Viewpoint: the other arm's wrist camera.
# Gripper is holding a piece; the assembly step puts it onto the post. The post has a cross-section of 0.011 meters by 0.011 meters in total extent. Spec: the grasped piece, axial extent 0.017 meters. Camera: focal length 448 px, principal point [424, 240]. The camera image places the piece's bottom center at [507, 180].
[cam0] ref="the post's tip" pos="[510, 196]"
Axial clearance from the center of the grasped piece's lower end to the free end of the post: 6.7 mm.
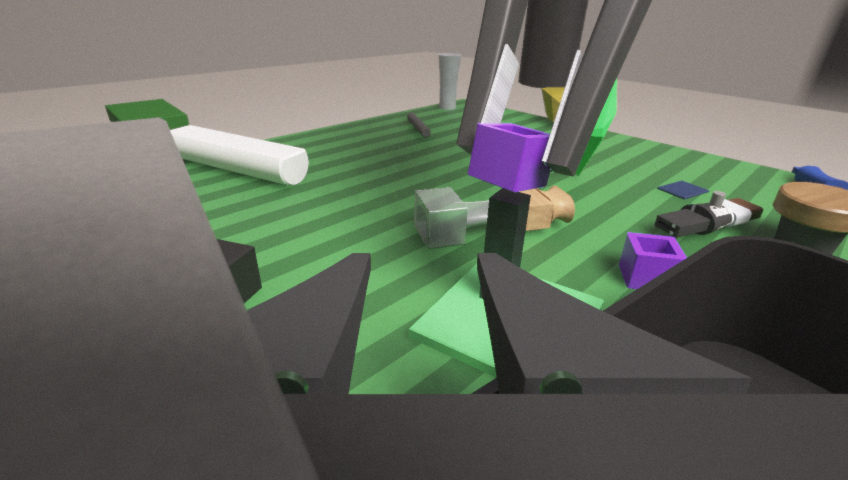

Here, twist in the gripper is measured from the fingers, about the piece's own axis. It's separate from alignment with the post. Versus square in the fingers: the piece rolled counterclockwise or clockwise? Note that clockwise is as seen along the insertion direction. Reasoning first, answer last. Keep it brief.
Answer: Across its bottom, its midline runs from [484, 172] to [531, 189]
Square in the fingers, that would run from [480, 173] to [534, 188]
So it's rolled about 13° clockwise
So: Clockwise
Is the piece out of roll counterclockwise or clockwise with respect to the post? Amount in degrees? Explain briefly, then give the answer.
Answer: Across its bottom, its midline runs from [484, 172] to [531, 189]
Matched to the post, that would run from [480, 173] to [534, 188]
So it's rolled about 13° clockwise
So: 13 degrees clockwise
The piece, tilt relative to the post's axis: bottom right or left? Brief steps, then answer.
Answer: Bottom at [507, 180]
10 mm back along its center line: [513, 151]
If it were straight, that would be at [510, 152]
The difference has a component of 3.2 px right
At about 3.09 px/mm, that's 3.2 / 3.09 = 1.0 mm
Its back end leans asin(1.0 / 10) = 6° that way, so its bottom points left
So: Left
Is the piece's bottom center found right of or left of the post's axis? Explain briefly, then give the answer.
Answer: Bottom at [507, 180], post at [510, 196]
Gap along the axis ≈ 6.7 mm
Pushed straight on, it lands at [504, 198]
Its miss has a component of 5.2 px left
Scale that way ≈ 2.92 px/mm
Offset = 5.2 / 2.92 = 1.8 mm
So: Left
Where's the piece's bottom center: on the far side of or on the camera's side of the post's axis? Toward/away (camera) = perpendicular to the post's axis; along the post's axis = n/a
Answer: Camera's side
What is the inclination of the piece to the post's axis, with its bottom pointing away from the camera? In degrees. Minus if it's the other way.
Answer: -8
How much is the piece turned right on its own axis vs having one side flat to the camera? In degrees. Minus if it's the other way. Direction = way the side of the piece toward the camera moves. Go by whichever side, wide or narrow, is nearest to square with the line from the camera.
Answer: -32
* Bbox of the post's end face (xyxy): [489, 187, 531, 205]
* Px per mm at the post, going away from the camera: 1.1
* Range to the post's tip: 16.1 cm
